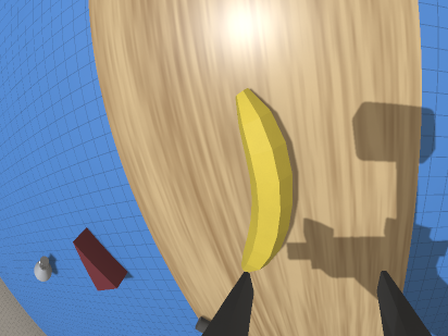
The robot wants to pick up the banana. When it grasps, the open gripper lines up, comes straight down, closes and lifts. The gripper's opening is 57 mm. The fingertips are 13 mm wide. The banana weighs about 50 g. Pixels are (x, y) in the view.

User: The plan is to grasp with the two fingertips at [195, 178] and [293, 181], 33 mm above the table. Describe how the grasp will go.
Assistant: The fingers miss it, and close on air.
